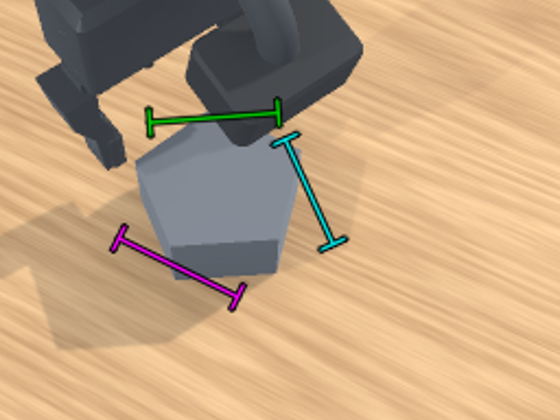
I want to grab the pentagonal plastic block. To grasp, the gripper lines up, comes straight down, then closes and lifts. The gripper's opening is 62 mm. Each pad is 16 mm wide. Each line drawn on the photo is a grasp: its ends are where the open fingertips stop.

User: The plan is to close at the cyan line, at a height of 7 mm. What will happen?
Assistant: A finger catches its edge, and pushes it aside.
